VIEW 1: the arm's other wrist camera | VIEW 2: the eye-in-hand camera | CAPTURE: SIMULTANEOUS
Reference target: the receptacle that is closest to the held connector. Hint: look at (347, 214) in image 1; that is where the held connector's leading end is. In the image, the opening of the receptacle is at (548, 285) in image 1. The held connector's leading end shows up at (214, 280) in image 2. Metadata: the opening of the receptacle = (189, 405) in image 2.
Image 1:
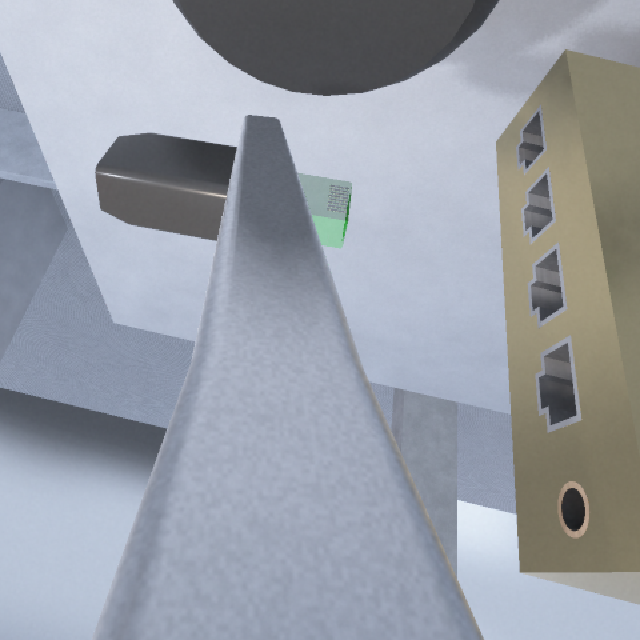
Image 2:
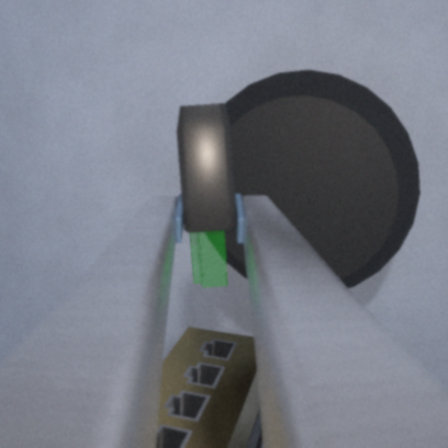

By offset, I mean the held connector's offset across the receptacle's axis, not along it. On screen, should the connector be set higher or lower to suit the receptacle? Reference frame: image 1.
lower
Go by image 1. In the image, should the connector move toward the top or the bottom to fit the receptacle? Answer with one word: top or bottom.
bottom
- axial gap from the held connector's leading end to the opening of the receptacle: 41.0 mm
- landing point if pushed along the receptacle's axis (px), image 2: (207, 408)
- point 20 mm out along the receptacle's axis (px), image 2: (191, 347)
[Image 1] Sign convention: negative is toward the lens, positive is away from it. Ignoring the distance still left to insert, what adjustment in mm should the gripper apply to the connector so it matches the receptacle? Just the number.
4.3
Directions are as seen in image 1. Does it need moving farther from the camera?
Yes.
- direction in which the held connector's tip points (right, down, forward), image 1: [0.98, 0.18, -0.11]
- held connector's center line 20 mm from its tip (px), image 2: (209, 206)
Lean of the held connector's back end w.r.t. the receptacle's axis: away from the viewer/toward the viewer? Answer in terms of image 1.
away
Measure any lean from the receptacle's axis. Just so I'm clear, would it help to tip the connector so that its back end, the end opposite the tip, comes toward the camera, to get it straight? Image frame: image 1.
Yes
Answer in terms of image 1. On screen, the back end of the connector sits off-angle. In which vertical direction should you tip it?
Up
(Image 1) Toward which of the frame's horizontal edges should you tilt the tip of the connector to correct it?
Toward the bottom edge
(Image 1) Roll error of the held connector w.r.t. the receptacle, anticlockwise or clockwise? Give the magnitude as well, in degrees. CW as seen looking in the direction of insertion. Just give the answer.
15° anticlockwise
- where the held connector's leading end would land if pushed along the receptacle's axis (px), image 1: (565, 270)
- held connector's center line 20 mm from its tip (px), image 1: (241, 196)
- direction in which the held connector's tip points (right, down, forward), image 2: [0.07, 0.98, 0.16]
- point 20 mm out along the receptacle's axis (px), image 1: (446, 258)
